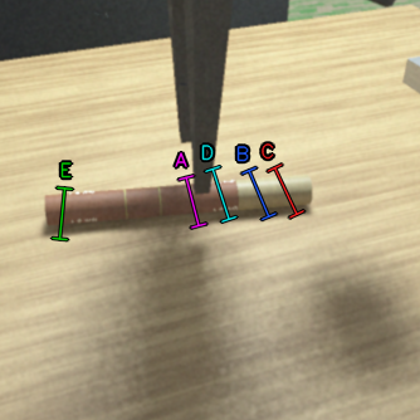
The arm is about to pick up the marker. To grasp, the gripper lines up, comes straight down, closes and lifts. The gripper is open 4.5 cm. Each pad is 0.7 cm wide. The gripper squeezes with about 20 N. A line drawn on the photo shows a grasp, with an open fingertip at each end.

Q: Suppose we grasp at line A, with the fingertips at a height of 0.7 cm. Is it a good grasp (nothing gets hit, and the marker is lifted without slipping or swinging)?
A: Yes
